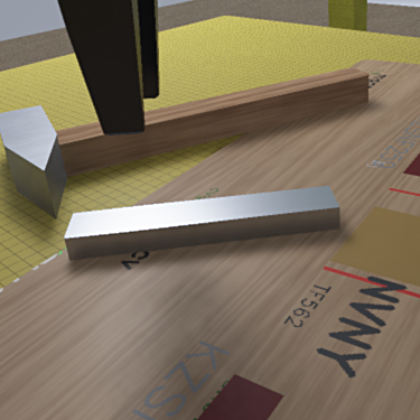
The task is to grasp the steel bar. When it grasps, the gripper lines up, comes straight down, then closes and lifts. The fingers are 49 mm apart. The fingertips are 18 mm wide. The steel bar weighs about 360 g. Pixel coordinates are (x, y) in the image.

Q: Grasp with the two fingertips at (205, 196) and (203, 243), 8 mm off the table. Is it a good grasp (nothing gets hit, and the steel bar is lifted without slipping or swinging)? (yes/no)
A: yes
